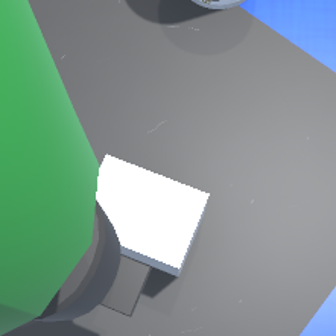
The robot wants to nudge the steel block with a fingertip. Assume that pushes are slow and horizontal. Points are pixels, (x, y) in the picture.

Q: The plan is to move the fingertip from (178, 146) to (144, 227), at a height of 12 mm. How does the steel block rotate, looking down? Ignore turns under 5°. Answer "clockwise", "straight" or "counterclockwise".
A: straight
